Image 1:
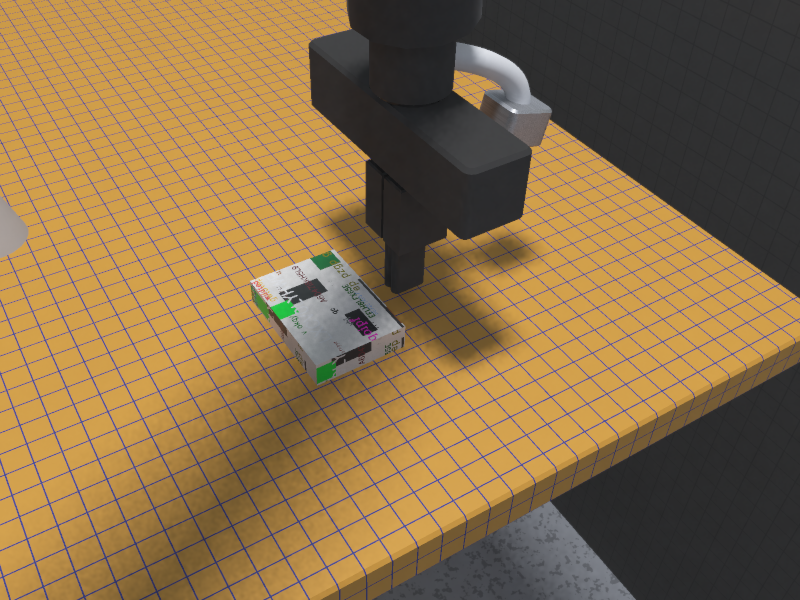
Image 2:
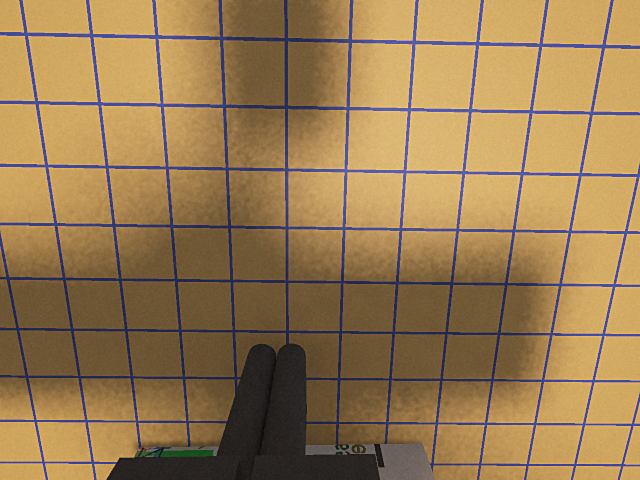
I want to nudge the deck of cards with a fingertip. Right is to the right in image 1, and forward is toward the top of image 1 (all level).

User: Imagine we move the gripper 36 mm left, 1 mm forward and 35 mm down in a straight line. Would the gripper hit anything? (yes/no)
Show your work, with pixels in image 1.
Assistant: Path of the gripper's tip: (403, 284) to (346, 322)
Height above the table: 7 mm to -28 mm
After 10 mm, a finger hits the table at (380, 299).
Answer: yes
